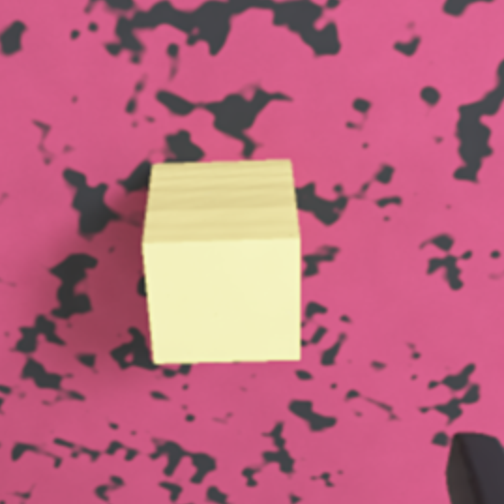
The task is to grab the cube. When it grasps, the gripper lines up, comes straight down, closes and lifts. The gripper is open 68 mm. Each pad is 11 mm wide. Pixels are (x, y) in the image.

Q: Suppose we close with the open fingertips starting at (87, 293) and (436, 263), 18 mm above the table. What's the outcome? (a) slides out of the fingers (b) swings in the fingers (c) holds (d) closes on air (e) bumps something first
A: c
